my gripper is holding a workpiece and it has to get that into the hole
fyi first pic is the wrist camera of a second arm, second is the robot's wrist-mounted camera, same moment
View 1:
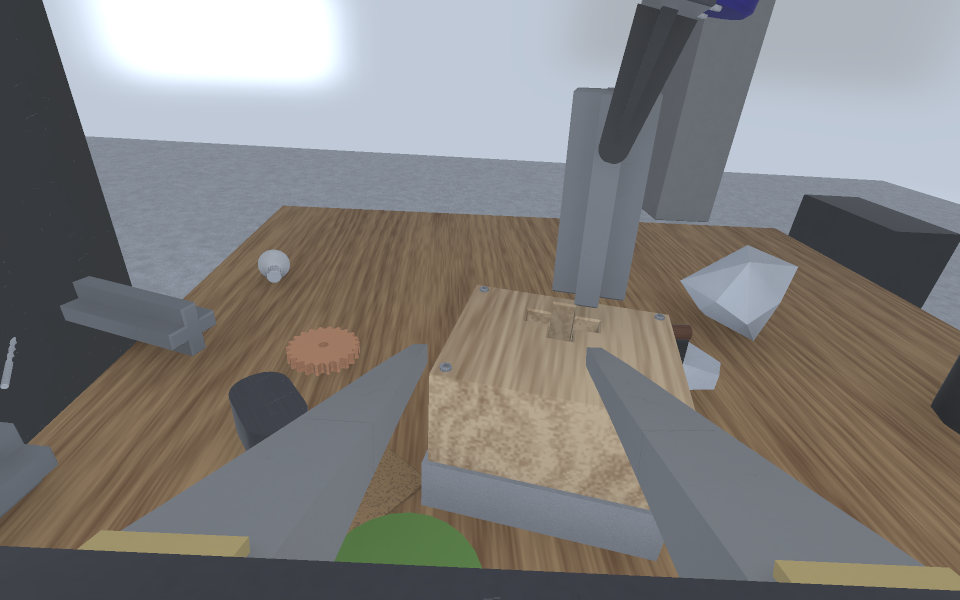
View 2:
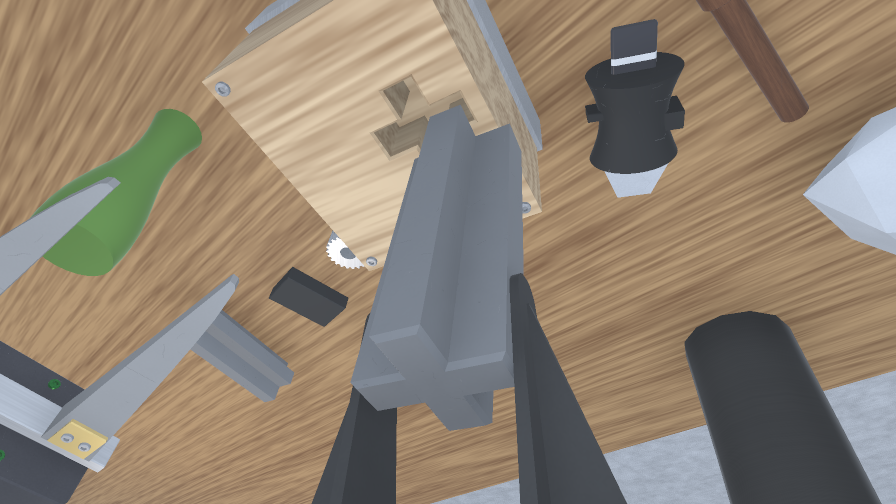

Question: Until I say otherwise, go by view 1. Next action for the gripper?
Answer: Swing the workpiece's tail end 2 degrees to the right, pivoting on its tip. Turn it 3 degrees anticlockwise, as seen from its tail end. Shift the workpiece 10.3 mm to the left and 14.2 mm toward the viewer. Then slide it straight in.

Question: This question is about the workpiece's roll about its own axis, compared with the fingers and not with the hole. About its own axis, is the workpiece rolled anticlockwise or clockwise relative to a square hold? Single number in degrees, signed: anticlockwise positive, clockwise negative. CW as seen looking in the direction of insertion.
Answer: 0
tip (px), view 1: (588,292)
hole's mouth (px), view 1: (562,320)
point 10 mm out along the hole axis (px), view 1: (565,303)
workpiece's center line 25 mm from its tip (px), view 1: (594,247)
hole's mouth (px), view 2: (422,127)
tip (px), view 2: (467,153)
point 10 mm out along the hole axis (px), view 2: (419,141)
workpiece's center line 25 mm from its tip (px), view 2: (461,193)
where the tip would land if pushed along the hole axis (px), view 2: (469,136)
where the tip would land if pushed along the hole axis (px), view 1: (584,311)
